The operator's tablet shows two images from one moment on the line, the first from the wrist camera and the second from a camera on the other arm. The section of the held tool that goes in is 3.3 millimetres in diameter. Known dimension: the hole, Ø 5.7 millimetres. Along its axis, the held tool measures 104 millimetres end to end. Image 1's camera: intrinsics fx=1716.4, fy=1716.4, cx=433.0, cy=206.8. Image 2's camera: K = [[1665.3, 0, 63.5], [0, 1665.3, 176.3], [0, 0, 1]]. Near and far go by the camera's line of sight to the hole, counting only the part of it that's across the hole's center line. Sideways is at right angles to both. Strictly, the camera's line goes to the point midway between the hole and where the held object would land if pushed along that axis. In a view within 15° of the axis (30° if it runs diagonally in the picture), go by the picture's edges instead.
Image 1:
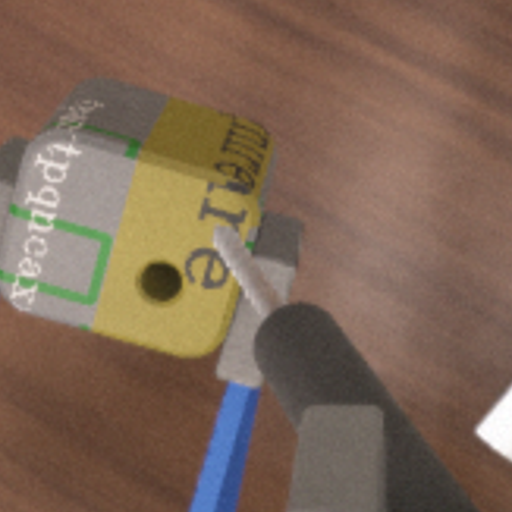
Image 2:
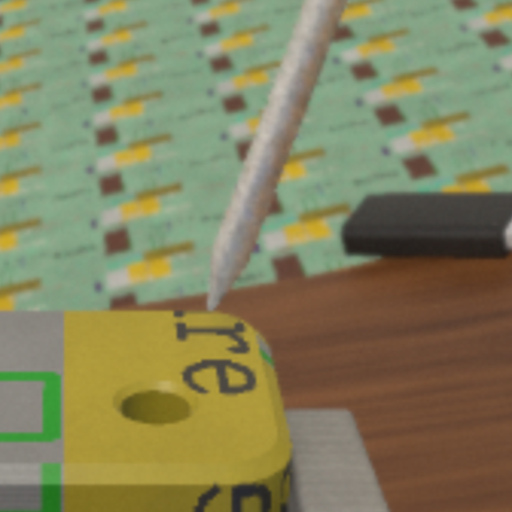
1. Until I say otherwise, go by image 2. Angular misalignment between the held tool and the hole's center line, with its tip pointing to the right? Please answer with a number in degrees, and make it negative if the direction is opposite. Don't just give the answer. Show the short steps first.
Tip at [210, 309]
20 mm back along its center line: [291, 94]
If it were straight, that would be at [218, 89]
The difference has a component of 73.9 px to the right
At about 12.33 px/mm, that's 73.9 / 12.33 = 6.0 mm
Its rear end leans asin(6.0 / 20) = 17° that way, so its tip points to the left
Final answer: -17
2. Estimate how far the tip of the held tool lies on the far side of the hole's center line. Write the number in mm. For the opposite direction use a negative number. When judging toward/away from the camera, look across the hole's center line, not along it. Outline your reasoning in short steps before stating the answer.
Image 2: tip at [210, 309], hole at [155, 401]
Image 1: tip at [216, 226], hole at [160, 283]
Let g be the gap along the axis, d the offset away from image 2's camera, and s the offset to the right in image 2
s ≈ 4.2 mm
In image 2 it looks 7.9 mm out along the axis: 0.86 g + 0.51 d - 0.01 s = 7.9
In image 1 it looks -9.6 mm out along the axis: 0.39 g - 0.92 d - 0.03 s = -9.6
Solving: g = 2.5 mm, d = 11.4 mm
Final answer: 11.4
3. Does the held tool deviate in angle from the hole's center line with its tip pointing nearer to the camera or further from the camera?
nearer
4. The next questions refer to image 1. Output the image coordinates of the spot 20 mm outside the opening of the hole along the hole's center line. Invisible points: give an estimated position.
[136, 341]
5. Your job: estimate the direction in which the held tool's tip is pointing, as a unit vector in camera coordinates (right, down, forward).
[-0.32, -0.30, 0.90]
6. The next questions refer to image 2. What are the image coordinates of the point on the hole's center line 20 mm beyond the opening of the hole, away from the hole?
[161, 171]
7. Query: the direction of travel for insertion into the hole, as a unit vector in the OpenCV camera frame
[0.00, 0.92, 0.39]
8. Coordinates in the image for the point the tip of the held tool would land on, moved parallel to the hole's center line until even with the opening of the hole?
[209, 336]
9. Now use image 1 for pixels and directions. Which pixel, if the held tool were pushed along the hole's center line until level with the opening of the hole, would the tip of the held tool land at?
[219, 220]
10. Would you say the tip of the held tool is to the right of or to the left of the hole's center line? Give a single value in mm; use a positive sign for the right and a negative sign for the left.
4.2
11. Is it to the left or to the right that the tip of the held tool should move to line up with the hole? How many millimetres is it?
left, 4.2 mm
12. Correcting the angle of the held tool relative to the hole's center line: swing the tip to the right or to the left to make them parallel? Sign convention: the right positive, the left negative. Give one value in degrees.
17
